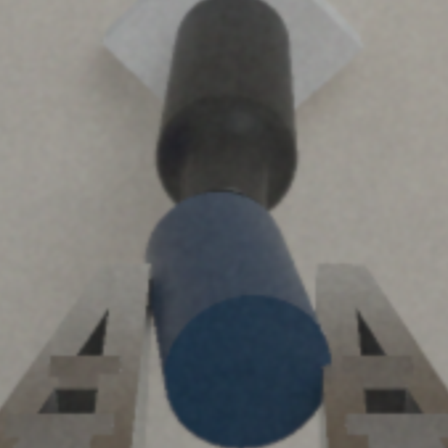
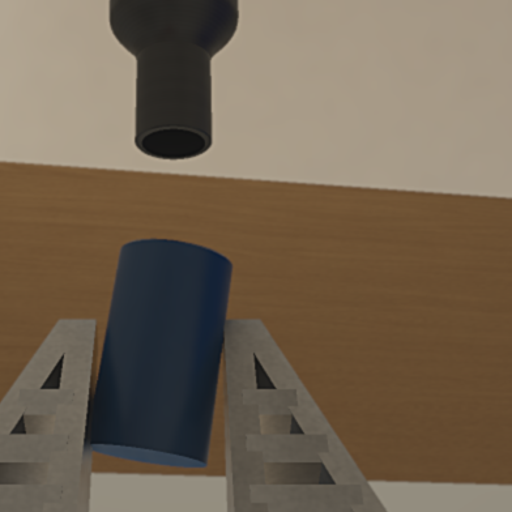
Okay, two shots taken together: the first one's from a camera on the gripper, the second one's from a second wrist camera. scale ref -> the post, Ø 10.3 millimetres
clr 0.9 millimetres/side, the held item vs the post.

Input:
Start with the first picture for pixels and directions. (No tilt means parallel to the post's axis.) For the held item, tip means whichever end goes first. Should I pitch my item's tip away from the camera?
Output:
No.
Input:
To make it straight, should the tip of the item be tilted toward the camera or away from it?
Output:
The tip should be tilted 4.5° toward the camera.
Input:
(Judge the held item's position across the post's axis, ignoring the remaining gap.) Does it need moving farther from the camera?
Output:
Yes.
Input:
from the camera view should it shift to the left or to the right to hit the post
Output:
to the right
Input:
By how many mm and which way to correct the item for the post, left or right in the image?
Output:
1 mm right
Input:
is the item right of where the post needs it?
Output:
no
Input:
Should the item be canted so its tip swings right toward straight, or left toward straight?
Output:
Right
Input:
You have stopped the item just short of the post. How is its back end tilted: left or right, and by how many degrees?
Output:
Right, 8.2°
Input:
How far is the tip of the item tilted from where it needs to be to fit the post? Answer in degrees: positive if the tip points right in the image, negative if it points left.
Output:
-8.2°
